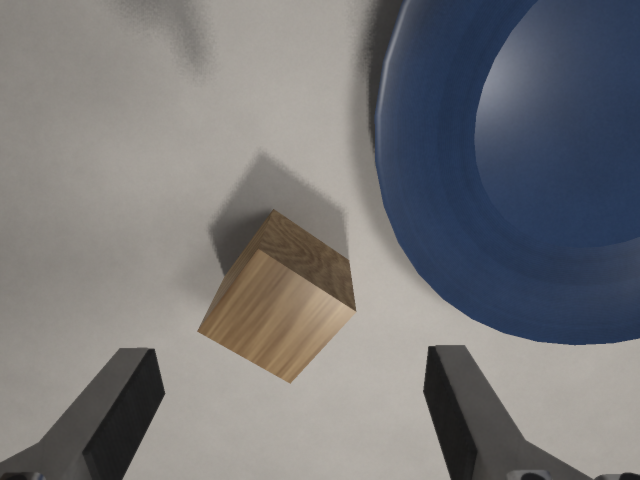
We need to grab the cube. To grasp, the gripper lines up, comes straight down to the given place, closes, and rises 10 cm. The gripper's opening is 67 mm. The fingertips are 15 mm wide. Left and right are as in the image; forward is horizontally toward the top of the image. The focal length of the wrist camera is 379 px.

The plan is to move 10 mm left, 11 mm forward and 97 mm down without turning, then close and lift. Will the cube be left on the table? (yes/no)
yes

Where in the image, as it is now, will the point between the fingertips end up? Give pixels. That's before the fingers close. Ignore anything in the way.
(285, 207)

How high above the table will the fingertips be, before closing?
29 mm
